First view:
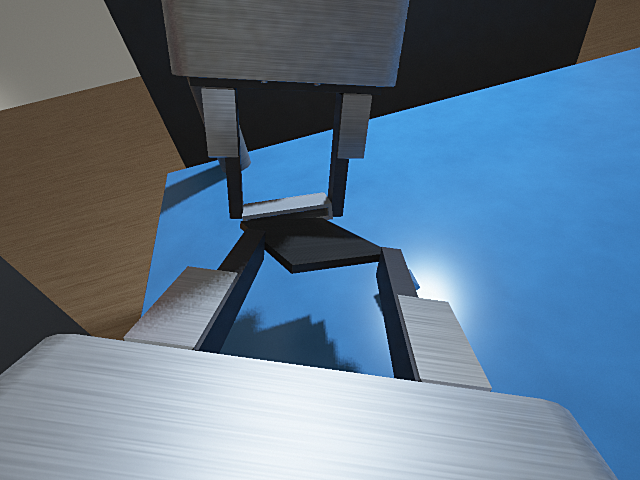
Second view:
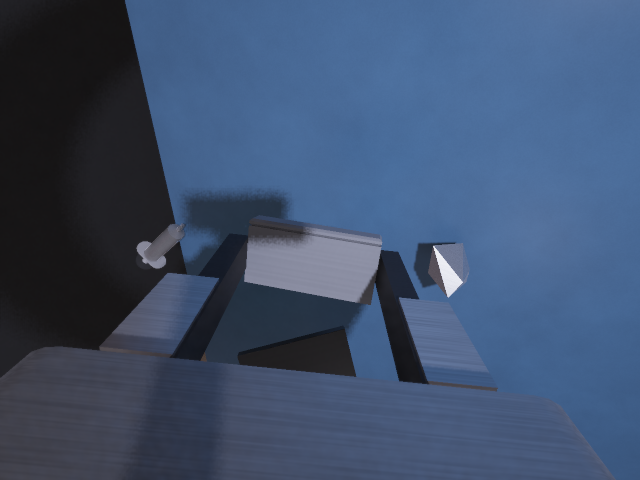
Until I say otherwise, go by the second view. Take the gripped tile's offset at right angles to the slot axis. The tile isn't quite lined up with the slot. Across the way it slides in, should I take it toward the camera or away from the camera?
away
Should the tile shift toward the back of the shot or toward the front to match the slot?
Toward the back
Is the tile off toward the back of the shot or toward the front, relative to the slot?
Toward the front
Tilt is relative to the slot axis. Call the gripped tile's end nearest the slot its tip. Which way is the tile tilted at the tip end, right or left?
Left
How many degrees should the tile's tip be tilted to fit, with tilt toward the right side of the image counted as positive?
21°
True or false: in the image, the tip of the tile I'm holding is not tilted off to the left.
False
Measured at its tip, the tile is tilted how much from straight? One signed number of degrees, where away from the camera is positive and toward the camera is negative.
+3°
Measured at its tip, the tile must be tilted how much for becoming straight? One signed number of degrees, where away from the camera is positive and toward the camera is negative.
-3°
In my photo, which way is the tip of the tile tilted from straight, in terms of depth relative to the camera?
Away from the camera
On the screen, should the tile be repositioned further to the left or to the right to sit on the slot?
It should be repositioned further to the right.
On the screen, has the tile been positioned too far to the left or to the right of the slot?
It has been positioned too far to the left.
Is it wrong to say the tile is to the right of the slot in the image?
Yes
